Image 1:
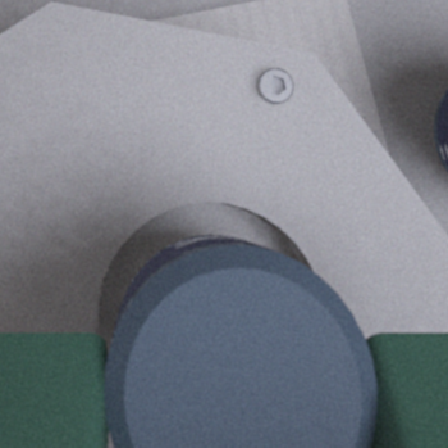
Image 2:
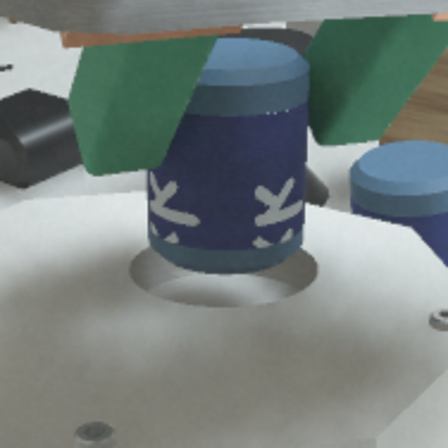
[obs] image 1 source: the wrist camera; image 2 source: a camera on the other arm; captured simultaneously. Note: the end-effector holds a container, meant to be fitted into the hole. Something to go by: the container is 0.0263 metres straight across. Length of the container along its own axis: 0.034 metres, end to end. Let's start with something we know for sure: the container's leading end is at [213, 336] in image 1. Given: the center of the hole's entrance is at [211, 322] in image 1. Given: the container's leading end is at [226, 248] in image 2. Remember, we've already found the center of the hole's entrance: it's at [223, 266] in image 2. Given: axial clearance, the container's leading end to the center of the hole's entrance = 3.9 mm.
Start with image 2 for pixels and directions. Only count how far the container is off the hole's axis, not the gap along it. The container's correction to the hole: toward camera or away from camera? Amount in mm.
Away from camera, 1 mm.
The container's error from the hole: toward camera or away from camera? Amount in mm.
Toward camera, 1 mm.
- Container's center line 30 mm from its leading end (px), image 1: [238, 385]
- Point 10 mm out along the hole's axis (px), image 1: [217, 333]
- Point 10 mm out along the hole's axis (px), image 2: [223, 212]
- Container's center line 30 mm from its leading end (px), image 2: [227, 75]
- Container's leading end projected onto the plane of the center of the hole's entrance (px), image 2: [226, 269]
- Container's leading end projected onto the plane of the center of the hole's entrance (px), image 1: [210, 331]
